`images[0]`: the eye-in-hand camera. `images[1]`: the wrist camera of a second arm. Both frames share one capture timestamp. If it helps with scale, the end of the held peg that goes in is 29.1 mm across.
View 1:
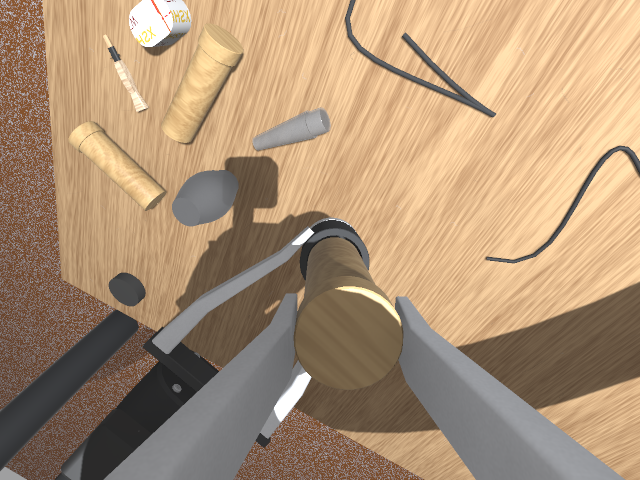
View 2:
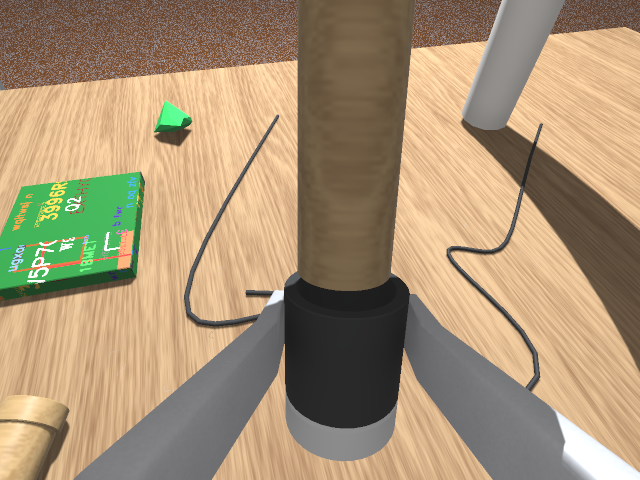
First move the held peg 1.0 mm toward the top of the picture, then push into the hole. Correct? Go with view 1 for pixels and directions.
No. That move goes the wrong way. Shift the held peg 1.0 mm toward the bottom of the picture. Then push it straight in.
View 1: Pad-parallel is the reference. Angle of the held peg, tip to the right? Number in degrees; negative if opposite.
-2
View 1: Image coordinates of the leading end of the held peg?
(334, 263)
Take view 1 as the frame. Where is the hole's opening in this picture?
(334, 262)
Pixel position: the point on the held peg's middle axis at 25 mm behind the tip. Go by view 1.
(336, 275)
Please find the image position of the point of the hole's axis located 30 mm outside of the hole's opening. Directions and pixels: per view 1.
(337, 277)
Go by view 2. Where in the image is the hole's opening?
(346, 285)
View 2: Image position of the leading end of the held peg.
(343, 269)
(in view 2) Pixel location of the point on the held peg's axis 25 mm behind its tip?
(347, 191)
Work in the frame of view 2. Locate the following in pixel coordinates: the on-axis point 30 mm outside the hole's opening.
(351, 193)
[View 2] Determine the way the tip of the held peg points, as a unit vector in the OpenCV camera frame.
[-0.02, 0.94, 0.34]
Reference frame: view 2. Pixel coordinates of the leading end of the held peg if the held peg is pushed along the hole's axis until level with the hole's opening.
(342, 285)
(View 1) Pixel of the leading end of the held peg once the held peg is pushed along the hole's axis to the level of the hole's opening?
(333, 261)
